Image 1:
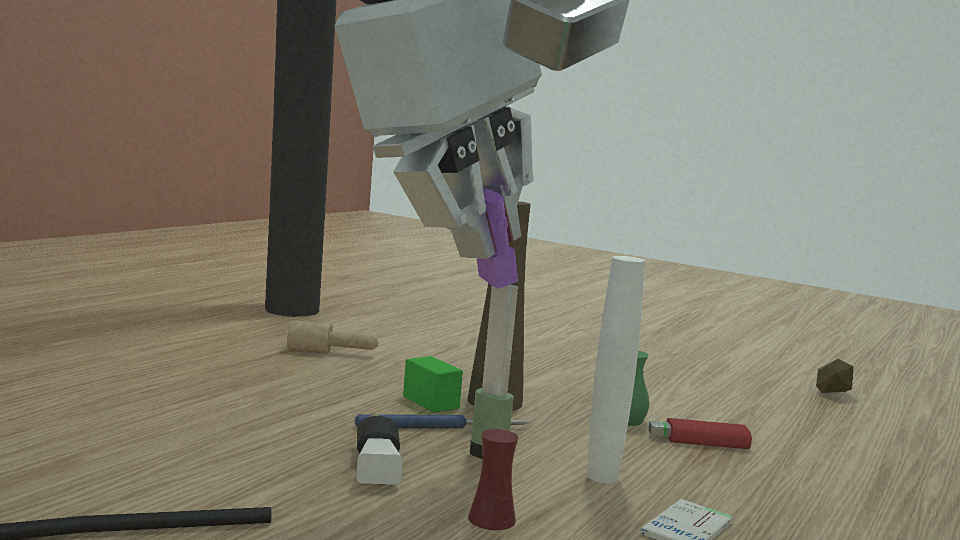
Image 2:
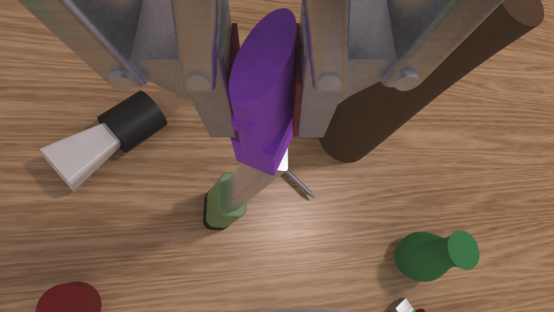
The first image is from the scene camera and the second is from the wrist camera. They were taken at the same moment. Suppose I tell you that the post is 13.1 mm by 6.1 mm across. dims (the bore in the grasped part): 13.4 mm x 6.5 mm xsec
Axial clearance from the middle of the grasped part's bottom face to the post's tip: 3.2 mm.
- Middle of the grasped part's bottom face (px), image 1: [498, 278]
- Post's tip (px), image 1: [505, 284]
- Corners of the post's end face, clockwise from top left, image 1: [491, 282], [498, 281], [518, 286], [511, 287]
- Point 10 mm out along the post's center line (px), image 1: [506, 265]
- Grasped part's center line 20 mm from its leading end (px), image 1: [493, 243]
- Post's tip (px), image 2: [278, 150]
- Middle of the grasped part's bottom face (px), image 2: [268, 140]
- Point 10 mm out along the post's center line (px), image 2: [290, 138]
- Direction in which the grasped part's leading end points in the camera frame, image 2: [0.00, 0.33, 0.94]
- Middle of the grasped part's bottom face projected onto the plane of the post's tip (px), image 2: [264, 144]
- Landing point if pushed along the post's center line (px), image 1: [497, 285]
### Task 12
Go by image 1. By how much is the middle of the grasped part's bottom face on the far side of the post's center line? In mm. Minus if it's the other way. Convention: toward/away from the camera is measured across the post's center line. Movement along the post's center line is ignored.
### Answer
-2.8
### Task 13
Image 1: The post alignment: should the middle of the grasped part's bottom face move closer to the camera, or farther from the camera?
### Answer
Farther
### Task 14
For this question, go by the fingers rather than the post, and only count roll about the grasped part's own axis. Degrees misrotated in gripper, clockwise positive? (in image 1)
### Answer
+23.7°
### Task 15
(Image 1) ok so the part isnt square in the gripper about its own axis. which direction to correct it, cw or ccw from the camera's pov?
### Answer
ccw
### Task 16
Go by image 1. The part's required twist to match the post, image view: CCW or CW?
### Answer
CCW
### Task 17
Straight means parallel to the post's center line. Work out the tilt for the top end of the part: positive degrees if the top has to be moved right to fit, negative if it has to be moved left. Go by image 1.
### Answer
+11.0°
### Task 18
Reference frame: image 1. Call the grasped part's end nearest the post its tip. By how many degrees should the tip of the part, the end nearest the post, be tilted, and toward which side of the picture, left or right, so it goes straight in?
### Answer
11.0° to the left
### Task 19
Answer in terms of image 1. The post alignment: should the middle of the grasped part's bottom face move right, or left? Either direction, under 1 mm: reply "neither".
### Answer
Right
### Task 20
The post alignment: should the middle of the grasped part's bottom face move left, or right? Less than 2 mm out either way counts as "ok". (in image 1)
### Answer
Right
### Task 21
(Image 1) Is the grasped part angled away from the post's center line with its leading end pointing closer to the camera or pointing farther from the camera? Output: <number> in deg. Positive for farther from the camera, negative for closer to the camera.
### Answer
16.3
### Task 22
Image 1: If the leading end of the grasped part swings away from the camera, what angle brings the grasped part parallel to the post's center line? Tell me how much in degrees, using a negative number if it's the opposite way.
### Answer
-16.3
